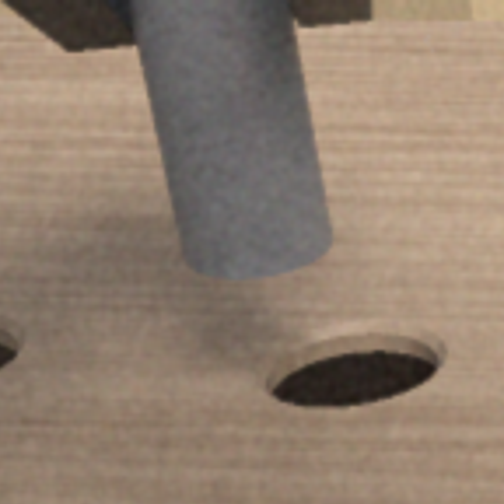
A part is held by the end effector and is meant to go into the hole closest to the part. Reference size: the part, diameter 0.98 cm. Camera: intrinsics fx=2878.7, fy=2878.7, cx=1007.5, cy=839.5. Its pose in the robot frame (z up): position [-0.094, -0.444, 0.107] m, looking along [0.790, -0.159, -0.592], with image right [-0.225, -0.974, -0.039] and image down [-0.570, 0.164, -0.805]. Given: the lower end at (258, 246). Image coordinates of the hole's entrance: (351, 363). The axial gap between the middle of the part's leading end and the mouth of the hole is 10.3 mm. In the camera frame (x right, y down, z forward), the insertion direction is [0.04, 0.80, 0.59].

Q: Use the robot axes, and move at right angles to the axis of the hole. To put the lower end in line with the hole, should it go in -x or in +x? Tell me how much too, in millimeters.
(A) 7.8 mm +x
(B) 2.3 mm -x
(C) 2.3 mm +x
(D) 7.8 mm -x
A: C

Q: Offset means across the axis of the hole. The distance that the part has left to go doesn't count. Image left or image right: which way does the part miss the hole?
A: Image left

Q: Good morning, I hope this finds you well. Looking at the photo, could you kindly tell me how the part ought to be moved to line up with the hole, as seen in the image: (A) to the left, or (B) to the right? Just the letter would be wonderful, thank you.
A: B

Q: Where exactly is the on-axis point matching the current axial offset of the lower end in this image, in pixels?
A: (324, 224)

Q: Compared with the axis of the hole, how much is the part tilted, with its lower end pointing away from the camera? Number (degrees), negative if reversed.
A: 0

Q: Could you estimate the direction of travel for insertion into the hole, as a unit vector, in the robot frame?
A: [0.00, 0.00, -1.00]

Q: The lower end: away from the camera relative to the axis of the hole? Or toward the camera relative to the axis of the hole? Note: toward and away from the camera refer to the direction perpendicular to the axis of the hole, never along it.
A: toward

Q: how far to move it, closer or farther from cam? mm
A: farther, 2.1 mm

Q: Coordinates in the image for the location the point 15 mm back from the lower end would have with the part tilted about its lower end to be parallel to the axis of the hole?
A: (212, 25)

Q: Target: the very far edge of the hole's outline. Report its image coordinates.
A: (343, 326)

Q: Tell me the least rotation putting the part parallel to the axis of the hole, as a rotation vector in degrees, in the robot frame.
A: [0, 0, 0]

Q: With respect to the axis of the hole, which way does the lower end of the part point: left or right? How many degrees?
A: 0°

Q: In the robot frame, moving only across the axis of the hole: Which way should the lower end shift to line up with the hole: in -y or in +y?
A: -y

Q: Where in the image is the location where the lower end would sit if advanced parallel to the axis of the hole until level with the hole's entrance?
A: (287, 386)
